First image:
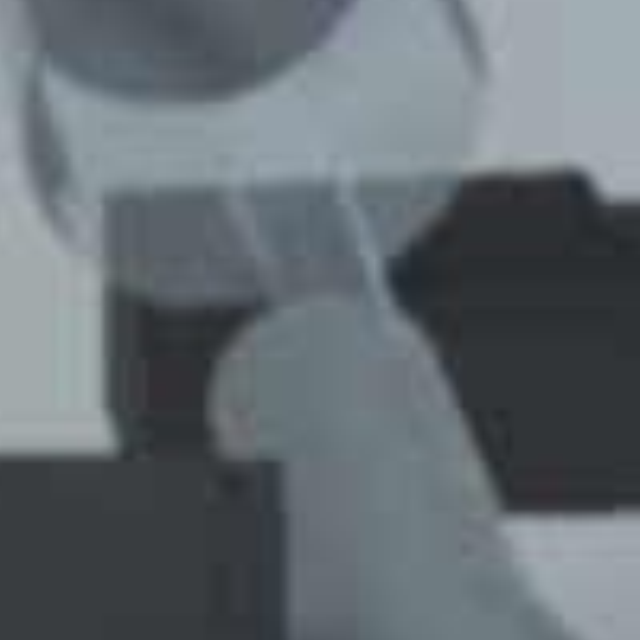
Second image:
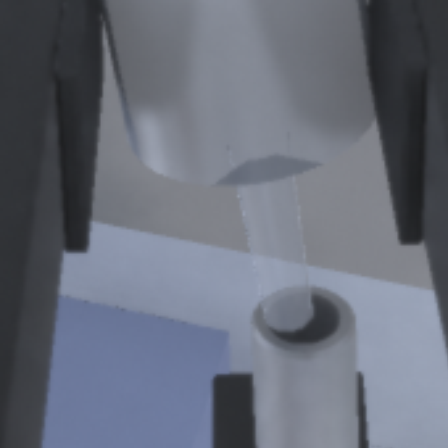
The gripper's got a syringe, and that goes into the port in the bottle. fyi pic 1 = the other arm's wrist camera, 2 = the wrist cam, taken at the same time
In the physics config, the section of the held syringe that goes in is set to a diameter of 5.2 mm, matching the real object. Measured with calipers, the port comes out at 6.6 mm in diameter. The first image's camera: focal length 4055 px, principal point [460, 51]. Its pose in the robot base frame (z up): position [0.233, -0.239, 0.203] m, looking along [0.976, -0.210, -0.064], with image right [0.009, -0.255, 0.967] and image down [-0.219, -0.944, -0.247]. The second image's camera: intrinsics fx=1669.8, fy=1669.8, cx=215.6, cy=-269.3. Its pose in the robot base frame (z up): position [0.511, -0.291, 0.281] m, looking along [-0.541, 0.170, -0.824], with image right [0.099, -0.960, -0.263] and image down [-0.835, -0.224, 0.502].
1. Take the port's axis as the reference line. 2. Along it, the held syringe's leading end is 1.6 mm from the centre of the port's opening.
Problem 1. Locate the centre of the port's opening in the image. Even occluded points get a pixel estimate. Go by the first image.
[324, 394]
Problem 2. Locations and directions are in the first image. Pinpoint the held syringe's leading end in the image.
[352, 347]
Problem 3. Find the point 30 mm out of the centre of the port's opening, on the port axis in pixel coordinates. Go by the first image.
[227, 120]
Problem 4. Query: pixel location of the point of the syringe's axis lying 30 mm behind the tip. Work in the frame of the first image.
[219, 16]
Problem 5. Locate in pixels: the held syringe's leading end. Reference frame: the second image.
[289, 315]
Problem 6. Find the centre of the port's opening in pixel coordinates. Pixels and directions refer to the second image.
[303, 318]
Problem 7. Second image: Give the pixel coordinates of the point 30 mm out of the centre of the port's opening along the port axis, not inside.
[294, 24]
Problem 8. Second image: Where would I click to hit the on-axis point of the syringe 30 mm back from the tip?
[235, 11]
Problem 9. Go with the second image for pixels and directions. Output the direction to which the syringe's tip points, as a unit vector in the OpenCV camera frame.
[0.16, 0.93, 0.32]
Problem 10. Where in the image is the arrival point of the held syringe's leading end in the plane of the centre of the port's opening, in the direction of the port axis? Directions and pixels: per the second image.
[289, 329]
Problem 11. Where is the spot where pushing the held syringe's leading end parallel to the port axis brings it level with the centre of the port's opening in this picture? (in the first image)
[358, 363]
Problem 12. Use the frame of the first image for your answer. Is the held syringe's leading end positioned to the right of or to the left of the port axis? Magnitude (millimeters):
Right, 1.7 mm
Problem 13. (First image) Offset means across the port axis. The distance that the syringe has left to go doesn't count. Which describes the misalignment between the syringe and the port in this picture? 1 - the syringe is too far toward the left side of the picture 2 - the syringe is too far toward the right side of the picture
2
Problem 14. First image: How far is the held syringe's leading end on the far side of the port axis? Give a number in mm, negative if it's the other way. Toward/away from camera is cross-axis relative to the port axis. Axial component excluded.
-0.8
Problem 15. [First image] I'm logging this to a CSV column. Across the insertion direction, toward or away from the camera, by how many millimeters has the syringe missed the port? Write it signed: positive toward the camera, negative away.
0.8
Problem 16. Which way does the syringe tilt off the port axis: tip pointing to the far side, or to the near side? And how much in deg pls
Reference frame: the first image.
Far side, 7°
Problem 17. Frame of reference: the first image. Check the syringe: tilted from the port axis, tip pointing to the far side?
Yes
